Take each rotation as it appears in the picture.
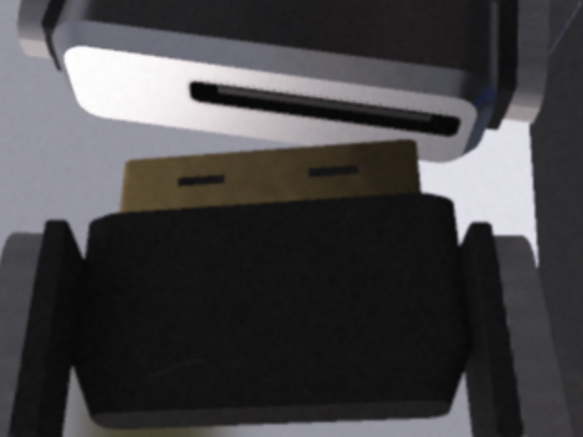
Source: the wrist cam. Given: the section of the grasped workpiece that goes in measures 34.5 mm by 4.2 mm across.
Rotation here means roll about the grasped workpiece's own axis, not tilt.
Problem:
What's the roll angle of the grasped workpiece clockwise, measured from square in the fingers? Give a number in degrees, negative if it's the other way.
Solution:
-8

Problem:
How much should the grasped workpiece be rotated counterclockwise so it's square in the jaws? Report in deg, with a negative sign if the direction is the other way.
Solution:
-8
